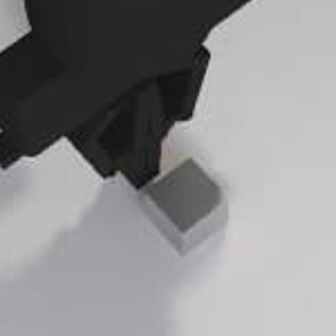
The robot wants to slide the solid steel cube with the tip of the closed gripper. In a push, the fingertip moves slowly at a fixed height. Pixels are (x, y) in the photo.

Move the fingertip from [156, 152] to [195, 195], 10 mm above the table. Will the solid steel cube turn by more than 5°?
Yes
